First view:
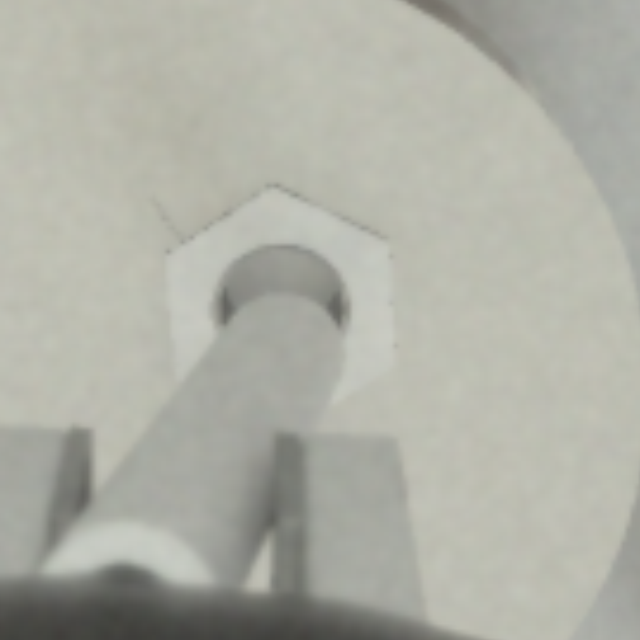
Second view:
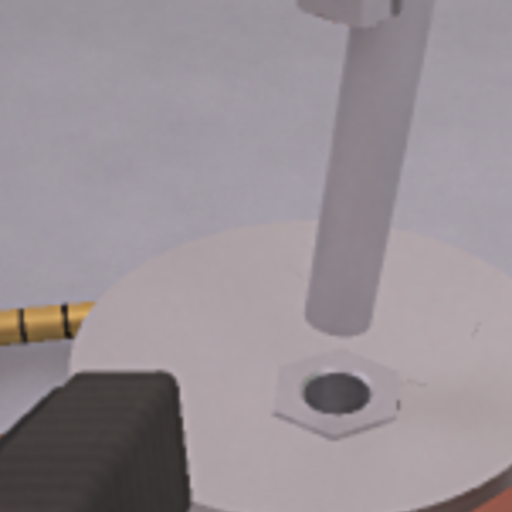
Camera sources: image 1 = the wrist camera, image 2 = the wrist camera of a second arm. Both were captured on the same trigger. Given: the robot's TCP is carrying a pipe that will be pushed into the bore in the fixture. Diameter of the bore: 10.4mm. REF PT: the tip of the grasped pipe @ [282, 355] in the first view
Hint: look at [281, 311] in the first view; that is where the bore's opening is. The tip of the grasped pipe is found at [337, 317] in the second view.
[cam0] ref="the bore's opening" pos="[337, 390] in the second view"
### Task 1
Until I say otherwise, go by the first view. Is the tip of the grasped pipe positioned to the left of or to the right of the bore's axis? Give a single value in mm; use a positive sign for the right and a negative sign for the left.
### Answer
0.0

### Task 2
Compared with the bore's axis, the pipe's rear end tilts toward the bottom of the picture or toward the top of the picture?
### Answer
up

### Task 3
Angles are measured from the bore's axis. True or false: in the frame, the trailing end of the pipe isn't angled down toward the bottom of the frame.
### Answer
True

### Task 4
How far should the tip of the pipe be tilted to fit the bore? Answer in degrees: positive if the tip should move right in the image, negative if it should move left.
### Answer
-6.6°

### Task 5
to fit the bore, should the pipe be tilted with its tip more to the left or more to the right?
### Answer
left
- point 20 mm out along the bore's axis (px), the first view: [282, 376]
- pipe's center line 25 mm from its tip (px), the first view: [244, 418]
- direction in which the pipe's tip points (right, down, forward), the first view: [0.09, -0.23, 0.97]
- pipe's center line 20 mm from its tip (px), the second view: [359, 195]
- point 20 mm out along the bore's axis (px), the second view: [338, 282]
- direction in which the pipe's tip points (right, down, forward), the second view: [-0.19, 0.76, 0.62]
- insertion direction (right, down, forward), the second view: [-0.05, 0.75, 0.66]
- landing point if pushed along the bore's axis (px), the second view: [337, 390]
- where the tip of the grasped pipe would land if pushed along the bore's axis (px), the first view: [281, 311]
